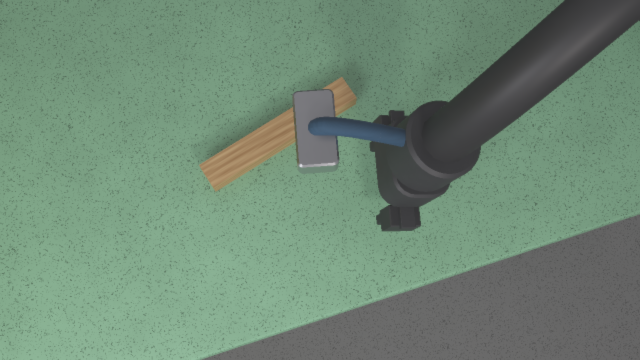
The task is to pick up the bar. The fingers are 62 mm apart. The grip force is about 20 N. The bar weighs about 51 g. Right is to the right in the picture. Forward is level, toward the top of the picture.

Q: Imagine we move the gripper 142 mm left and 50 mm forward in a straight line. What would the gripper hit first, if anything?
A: Nothing
